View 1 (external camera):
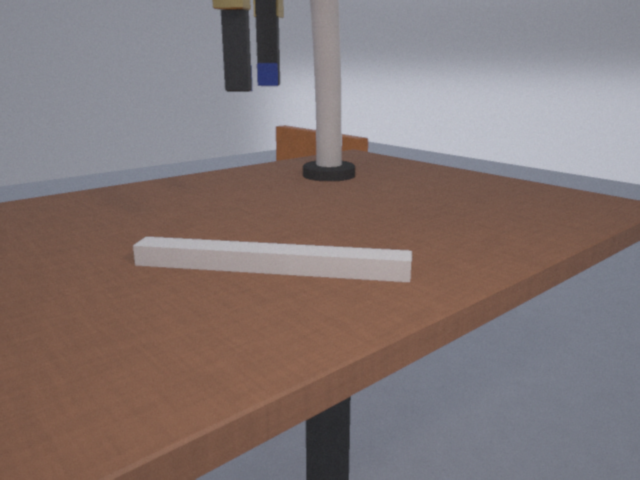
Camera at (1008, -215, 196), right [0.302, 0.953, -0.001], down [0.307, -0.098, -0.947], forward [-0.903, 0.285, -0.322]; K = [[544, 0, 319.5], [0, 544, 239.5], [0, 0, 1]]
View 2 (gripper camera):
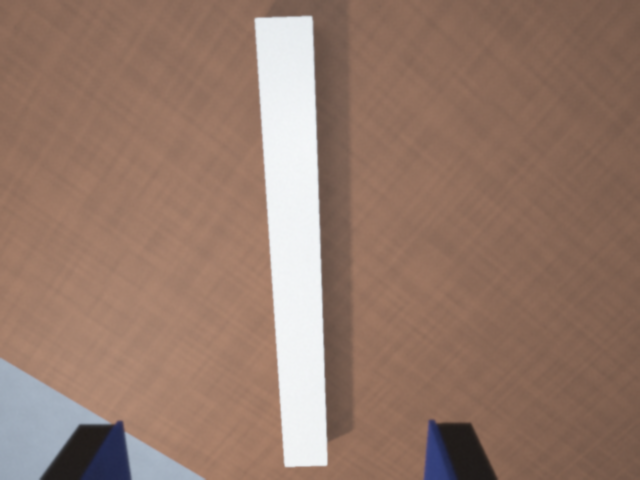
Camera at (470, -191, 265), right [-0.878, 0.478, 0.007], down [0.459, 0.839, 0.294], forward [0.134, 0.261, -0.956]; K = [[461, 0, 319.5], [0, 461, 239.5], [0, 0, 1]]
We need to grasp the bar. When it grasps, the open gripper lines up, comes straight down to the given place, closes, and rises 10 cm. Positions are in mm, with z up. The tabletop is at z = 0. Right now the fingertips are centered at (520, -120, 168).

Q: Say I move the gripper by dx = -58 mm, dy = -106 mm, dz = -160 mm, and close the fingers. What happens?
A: It's held firmly, and lifts cleanly.

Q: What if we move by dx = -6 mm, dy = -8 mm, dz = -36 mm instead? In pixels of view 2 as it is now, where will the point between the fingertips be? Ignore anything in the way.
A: (288, 344)

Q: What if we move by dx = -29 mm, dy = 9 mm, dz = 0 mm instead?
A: (395, 433)
